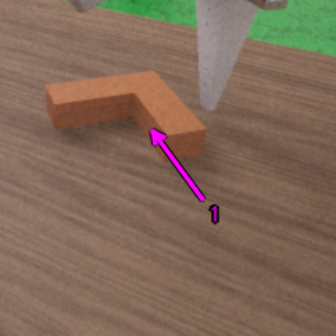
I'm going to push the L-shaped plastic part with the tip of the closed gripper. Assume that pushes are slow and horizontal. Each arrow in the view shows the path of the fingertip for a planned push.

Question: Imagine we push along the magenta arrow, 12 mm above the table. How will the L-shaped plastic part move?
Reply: It slides along with almost no turn.
